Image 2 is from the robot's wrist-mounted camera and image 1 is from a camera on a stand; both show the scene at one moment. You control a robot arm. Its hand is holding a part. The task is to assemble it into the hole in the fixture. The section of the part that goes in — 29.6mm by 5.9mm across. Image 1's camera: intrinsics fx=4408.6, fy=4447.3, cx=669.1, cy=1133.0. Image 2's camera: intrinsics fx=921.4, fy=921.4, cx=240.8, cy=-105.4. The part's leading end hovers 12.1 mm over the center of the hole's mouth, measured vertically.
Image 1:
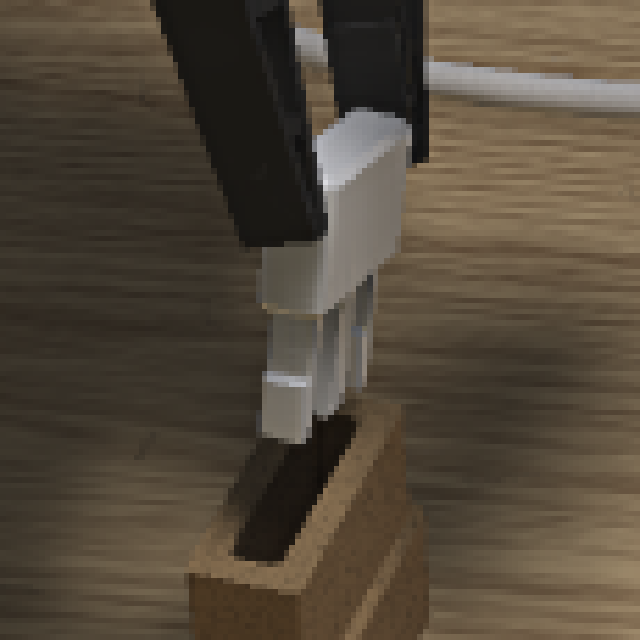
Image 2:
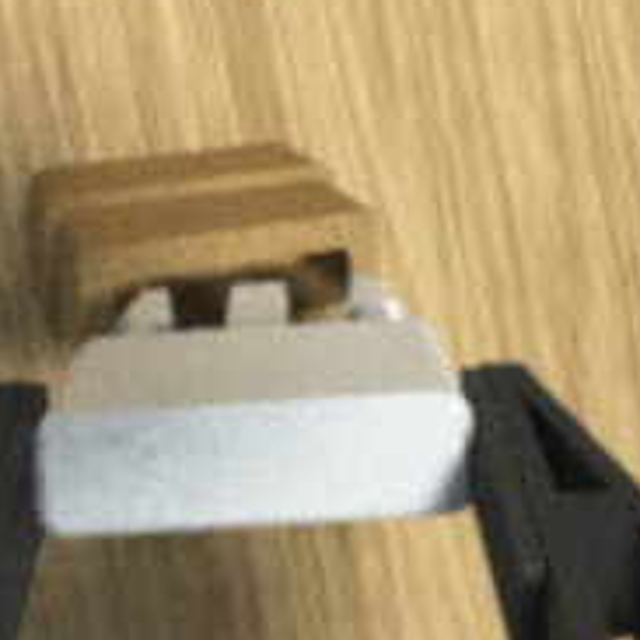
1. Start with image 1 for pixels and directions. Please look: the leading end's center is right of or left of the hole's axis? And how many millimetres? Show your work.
Leading end at (312, 408), hole at (296, 486)
Gap along the axis ≈ 12.1 mm
Pushed straight in, it lands at (318, 483)
Its miss has a component of 22.9 px right
Scale that way ≈ 7.79 px/mm
Offset = 22.9 / 7.79 = 2.9 mm
Final answer: Right, 2.9 mm

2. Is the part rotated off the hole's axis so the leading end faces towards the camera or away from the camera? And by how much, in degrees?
Towards, 18°

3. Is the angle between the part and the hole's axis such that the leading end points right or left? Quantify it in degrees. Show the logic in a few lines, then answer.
Leading end at (312, 408)
30 mm back along its center line: (340, 176)
If it were straight, that would be at (297, 210)
The difference has a component of 46.2 px right
At about 8.17 px/mm, that's 46.2 / 8.17 = 5.7 mm
Its back end leans asin(5.7 / 30) = 11° that way, so its leading end points left
Final answer: Left, 11°

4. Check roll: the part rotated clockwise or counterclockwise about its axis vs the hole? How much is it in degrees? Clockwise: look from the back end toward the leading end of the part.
Counterclockwise, 2°
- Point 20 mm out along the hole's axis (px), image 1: (285, 360)
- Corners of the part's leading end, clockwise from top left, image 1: (257, 433), (323, 374), (366, 384), (302, 444)
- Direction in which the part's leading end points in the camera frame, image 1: [-0.15, 0.87, 0.47]
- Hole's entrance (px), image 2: (238, 293)
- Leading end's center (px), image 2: (260, 309)
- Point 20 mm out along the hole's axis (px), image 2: (300, 361)
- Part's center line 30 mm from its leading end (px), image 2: (254, 443)
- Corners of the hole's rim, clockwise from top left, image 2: (115, 282), (350, 246), (352, 302), (116, 344)
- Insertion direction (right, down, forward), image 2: [-0.32, 0.05, 0.94]
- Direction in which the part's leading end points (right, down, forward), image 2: [0.04, 0.09, 0.99]
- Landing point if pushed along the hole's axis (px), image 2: (227, 273)

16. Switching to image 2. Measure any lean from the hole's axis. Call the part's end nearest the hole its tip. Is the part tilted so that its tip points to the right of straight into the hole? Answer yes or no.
yes

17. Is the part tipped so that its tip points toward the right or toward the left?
Its tip points toward the right.
